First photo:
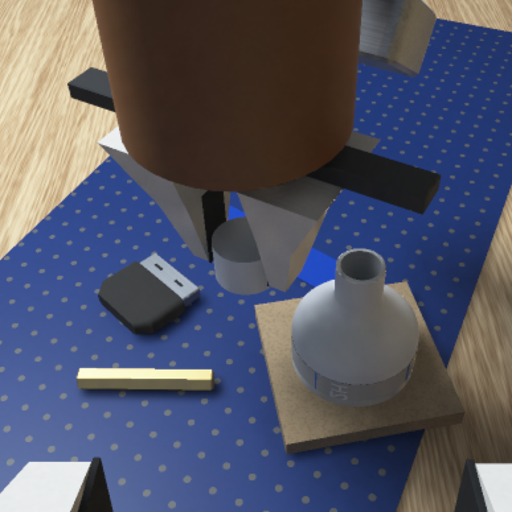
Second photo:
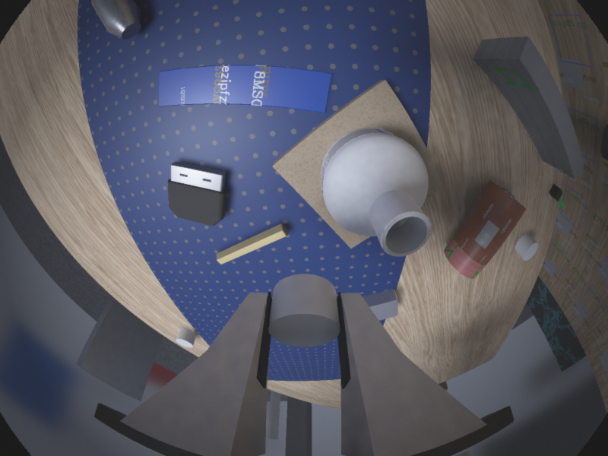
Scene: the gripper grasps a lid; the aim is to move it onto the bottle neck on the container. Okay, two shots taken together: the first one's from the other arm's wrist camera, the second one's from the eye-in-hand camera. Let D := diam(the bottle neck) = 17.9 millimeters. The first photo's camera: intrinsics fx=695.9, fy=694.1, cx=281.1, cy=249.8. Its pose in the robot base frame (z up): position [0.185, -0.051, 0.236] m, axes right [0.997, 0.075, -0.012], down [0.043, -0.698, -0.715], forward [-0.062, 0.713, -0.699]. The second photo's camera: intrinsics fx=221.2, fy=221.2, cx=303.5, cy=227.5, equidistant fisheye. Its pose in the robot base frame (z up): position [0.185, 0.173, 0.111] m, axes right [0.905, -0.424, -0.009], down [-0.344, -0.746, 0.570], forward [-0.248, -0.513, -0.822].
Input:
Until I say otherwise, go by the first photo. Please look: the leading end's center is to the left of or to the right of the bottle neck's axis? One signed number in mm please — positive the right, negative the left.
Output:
-39.9
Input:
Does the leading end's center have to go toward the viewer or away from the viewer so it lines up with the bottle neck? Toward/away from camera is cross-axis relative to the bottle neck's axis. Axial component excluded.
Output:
Away
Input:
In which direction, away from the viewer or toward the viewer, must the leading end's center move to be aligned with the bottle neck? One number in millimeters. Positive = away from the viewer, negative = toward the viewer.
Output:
6.5
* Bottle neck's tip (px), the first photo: [361, 265]
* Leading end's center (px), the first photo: [247, 271]
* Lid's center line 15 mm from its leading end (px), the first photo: [245, 240]
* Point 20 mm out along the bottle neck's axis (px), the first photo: [365, 223]
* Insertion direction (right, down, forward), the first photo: [0.01, 0.72, 0.70]
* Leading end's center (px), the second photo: [304, 294]
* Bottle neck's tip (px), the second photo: [407, 236]
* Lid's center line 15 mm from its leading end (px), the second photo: [304, 330]
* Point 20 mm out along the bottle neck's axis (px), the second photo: [432, 283]
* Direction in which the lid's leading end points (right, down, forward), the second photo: [0.01, -0.57, 0.82]
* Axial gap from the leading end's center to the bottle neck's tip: 2.6 mm
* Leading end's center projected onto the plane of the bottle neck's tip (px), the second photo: [304, 288]
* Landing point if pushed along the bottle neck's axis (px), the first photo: [247, 276]
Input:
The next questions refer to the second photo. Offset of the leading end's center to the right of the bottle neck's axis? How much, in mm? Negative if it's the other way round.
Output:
-38.1
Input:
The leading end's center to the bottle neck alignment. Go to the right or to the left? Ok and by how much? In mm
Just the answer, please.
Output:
Right, 38.1 mm
